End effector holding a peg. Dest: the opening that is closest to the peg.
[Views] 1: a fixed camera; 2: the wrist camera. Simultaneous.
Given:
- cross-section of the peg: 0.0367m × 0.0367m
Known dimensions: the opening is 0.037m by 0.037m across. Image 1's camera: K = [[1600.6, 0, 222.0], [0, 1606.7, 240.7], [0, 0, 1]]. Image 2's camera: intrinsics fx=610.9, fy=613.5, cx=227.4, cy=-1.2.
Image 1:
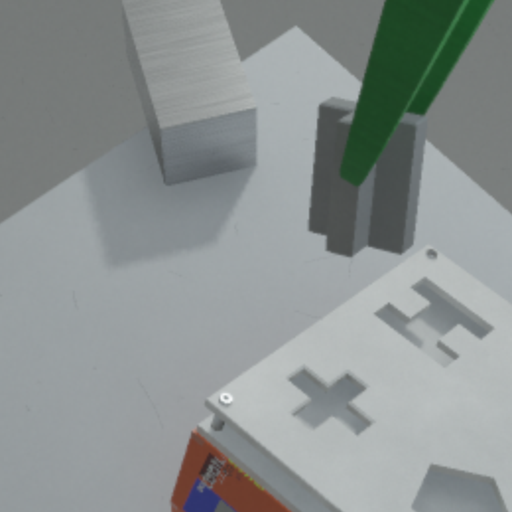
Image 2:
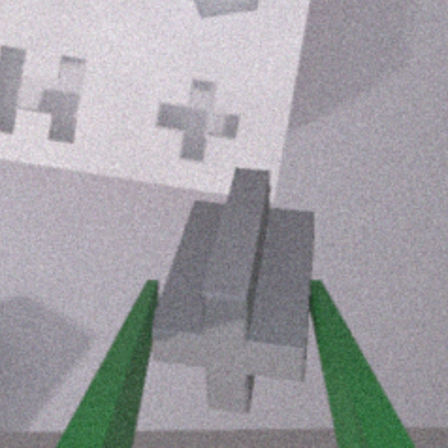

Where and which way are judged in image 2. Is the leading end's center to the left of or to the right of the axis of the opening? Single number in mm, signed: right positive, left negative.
17.7
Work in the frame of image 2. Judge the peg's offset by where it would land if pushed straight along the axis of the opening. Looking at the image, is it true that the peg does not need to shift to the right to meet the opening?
Yes
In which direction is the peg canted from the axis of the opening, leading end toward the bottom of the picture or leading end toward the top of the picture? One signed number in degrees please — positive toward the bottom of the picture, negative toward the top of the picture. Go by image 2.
-17
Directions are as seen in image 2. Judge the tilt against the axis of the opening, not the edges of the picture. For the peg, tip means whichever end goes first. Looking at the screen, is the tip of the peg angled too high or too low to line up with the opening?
Too high
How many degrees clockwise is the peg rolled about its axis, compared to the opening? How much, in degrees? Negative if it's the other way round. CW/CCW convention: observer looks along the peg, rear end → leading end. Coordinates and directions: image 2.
-10
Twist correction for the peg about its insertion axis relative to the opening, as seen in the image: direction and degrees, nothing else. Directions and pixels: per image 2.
clockwise 10°
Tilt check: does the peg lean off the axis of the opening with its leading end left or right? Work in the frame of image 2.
right
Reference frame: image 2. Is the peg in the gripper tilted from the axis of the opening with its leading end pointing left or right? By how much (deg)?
12° right
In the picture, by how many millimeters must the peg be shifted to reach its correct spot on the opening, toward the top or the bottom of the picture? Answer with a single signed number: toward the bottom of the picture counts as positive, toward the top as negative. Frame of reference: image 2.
-7.0 mm
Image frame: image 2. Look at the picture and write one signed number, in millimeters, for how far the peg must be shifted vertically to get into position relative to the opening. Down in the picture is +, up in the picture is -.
-7.0 mm
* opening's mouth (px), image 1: [330, 399]
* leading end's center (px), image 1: [360, 239]
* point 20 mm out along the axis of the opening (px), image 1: [343, 365]
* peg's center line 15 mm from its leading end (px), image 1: [364, 200]
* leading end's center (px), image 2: [254, 218]
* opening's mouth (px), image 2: [198, 121]
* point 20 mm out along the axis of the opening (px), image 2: [198, 132]
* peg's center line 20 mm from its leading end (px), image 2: [244, 266]
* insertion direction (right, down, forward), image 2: [-0.04, -0.04, 1.00]
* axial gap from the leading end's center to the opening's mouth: 95.1 mm
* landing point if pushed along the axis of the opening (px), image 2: [237, 135]
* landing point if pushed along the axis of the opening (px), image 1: [294, 415]
